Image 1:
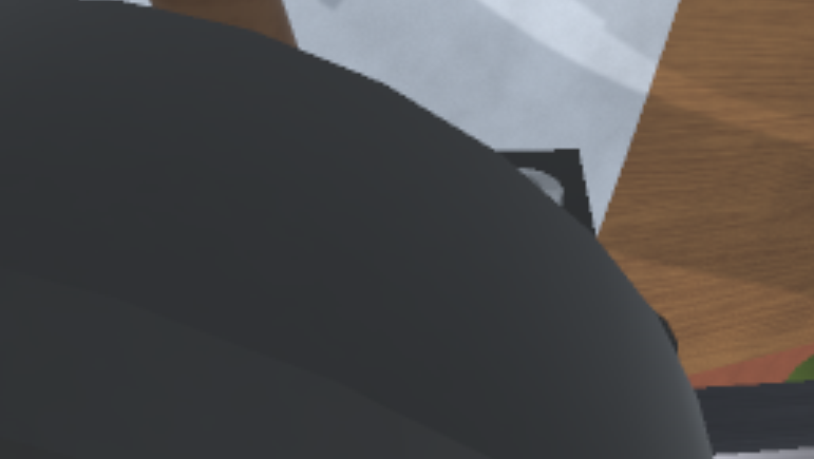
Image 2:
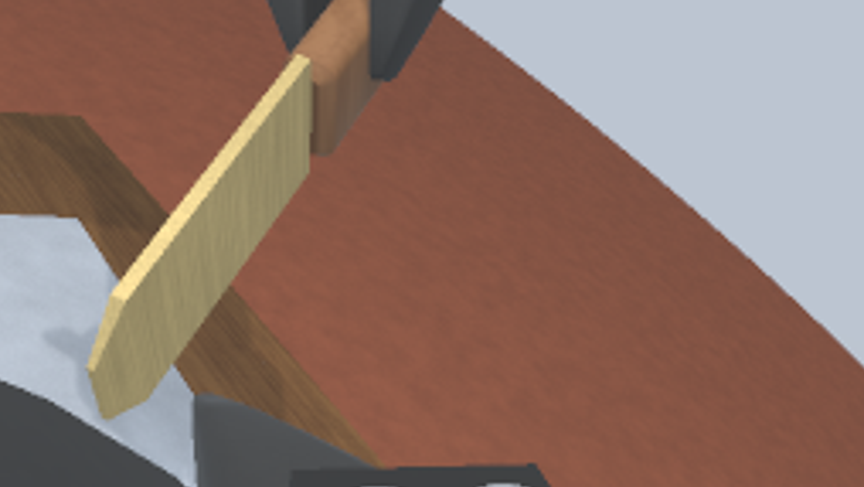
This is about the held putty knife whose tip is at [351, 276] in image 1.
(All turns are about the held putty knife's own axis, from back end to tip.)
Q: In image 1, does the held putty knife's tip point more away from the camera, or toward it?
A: away
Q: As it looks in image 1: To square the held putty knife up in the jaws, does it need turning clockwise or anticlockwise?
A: clockwise
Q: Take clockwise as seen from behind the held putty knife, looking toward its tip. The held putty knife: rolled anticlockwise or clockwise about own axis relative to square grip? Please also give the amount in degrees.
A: 19.9 degrees anticlockwise
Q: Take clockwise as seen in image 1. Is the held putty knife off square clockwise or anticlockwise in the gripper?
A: anticlockwise
